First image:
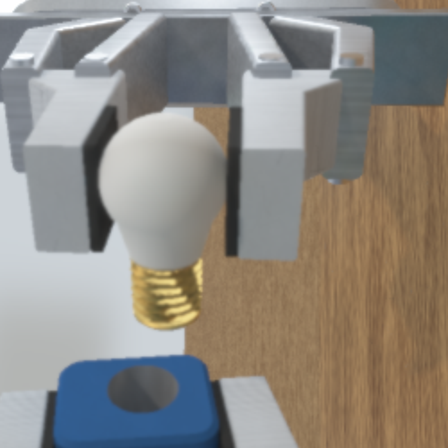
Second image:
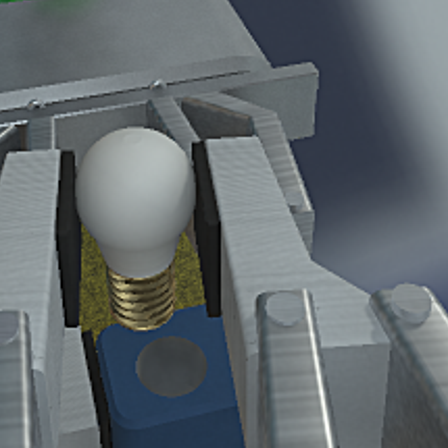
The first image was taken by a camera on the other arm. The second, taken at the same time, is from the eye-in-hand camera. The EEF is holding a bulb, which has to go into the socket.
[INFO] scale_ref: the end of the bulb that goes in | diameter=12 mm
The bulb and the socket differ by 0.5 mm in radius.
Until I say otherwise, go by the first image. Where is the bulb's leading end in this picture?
x=167, y=311
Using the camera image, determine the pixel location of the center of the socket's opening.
x=142, y=388
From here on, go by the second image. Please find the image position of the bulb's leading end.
x=142, y=305
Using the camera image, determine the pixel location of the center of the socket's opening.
x=171, y=365
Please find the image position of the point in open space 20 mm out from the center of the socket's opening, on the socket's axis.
x=167, y=281
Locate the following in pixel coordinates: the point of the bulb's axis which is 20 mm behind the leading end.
x=137, y=213
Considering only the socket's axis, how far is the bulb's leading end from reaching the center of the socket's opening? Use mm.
16.2 mm
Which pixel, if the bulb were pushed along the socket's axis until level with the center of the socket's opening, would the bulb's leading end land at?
x=146, y=373
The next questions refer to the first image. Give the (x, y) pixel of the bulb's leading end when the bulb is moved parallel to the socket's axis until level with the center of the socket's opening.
x=168, y=385
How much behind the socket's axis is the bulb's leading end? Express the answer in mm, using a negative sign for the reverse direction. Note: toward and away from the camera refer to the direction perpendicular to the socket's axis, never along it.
0.6
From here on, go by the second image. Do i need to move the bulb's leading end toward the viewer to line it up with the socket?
No
